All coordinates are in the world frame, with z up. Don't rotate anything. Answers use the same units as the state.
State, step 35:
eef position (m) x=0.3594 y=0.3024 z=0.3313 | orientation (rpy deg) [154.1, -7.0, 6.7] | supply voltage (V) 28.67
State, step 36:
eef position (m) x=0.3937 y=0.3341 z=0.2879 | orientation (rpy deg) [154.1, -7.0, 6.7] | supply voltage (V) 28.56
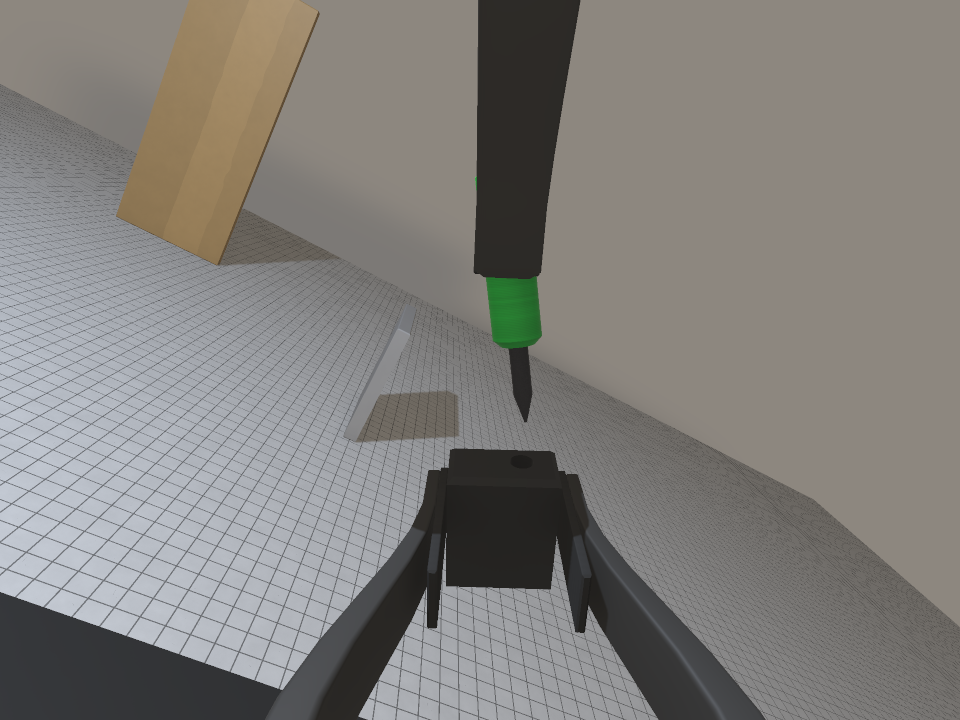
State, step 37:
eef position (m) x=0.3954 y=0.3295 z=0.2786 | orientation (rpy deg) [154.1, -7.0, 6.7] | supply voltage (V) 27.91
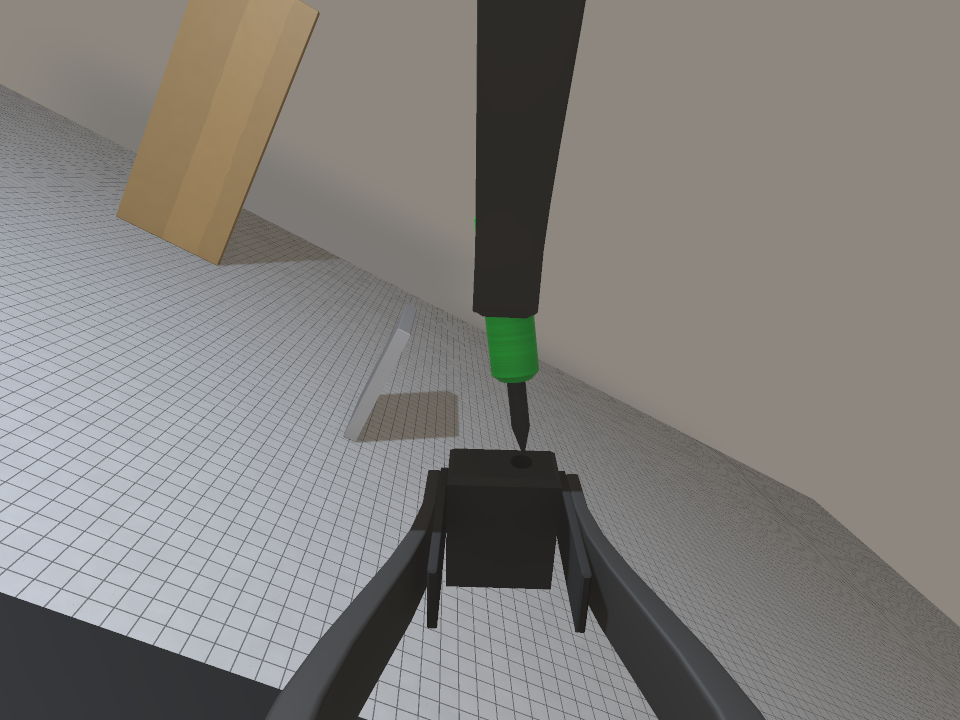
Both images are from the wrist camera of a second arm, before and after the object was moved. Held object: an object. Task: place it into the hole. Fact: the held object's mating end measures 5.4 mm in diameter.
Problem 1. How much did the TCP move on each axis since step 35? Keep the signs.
x=0.0360 y=0.0271 z=-0.0527
